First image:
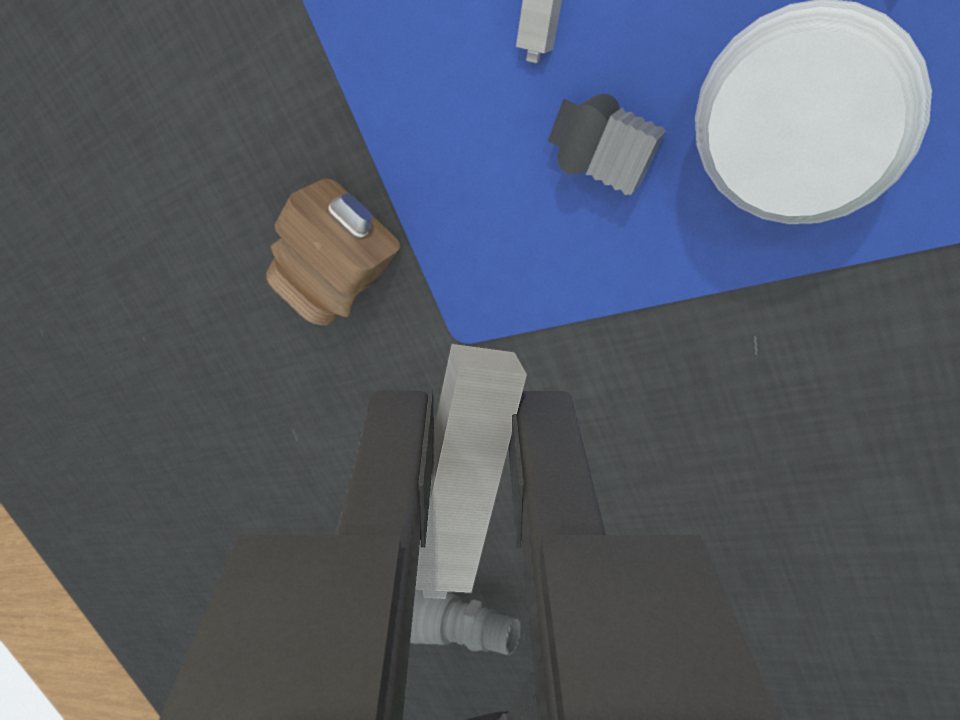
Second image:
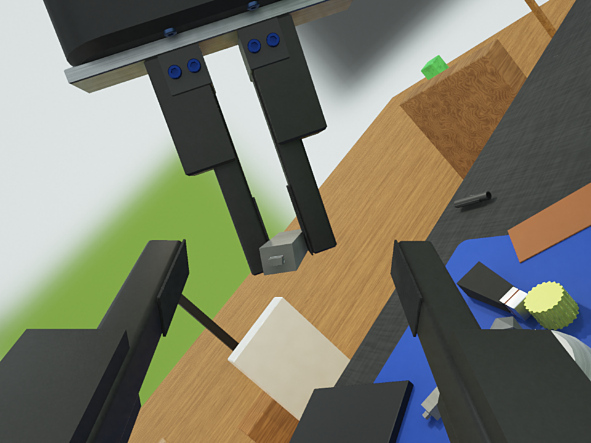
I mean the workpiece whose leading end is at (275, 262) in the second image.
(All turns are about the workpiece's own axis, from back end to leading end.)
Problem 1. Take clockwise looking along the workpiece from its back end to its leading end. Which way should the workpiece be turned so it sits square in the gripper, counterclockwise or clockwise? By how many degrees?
10° clockwise
